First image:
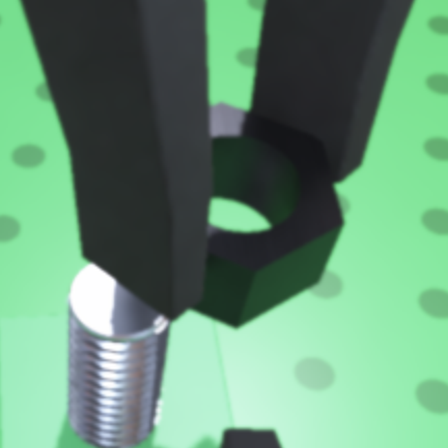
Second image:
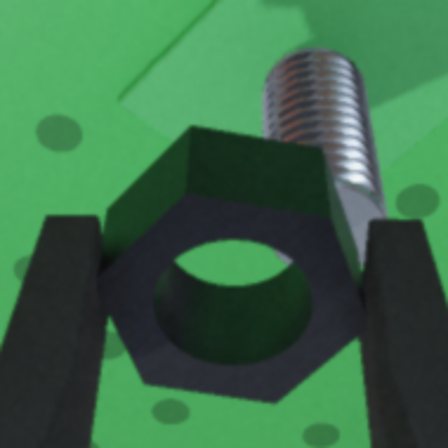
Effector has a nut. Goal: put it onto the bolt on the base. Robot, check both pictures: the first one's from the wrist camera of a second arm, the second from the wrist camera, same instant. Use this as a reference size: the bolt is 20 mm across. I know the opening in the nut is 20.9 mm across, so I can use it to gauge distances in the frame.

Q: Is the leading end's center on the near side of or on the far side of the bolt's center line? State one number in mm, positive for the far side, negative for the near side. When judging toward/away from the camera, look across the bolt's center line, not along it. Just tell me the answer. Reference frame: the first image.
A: 6.2
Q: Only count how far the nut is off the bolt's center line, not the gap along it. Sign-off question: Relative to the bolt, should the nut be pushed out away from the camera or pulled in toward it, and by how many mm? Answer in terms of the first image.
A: In toward the camera, 6.2 mm
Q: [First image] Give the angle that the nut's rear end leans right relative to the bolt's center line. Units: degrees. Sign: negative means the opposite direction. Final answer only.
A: 3
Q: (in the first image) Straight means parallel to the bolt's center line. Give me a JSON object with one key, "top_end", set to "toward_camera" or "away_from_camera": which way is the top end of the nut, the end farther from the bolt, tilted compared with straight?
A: {"top_end": "toward_camera"}
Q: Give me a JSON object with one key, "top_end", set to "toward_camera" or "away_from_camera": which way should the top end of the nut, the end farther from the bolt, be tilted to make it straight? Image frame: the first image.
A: {"top_end": "away_from_camera"}
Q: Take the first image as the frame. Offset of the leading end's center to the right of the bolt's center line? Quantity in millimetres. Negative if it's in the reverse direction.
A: 16.4
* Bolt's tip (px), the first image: x=121, y=295
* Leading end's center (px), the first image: x=219, y=243
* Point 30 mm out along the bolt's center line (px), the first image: x=129, y=182
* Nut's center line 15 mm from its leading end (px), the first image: x=235, y=189
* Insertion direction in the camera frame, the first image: [0.02, 0.61, 0.79]
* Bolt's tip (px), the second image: x=327, y=232
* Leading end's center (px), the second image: x=234, y=228
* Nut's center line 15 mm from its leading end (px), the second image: x=233, y=295
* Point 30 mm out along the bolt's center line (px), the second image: x=341, y=378
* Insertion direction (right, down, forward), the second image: [-0.01, -0.54, 0.84]
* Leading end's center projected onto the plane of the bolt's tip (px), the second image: x=234, y=183
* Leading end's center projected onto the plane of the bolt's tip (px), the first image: x=213, y=280
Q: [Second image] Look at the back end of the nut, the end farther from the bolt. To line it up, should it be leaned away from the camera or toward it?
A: Away
